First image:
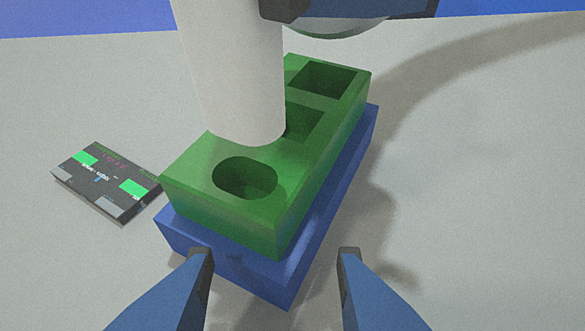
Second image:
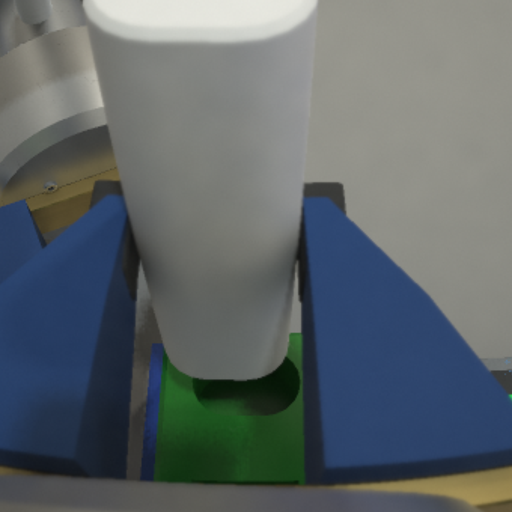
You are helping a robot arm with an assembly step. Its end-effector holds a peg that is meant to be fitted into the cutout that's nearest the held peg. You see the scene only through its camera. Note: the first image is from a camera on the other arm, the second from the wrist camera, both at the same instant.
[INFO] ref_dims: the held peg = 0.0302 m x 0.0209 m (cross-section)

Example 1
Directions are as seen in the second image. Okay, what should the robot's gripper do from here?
Shift the peg 4 mm right and 1 mm away from the camera. Then push it straight in.
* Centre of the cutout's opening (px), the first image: [244, 176]
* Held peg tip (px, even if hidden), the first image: [245, 124]
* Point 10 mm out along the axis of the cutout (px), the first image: [241, 161]
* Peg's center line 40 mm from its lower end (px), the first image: [226, 8]
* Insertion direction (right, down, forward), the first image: [0.01, 0.67, 0.74]
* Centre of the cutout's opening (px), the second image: [246, 381]
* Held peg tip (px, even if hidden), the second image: [226, 342]
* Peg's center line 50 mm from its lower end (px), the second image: [217, 234]
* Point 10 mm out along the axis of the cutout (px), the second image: [245, 369]
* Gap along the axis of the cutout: 30 mm
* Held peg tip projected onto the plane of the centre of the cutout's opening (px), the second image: [230, 384]
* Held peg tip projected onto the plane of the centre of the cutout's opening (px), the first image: [254, 178]
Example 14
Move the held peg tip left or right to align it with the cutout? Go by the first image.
Left
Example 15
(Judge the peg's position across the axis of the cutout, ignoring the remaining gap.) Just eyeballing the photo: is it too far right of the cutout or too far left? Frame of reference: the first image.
It's too far right.
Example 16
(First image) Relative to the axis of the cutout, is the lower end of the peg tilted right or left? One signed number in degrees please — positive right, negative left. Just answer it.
0
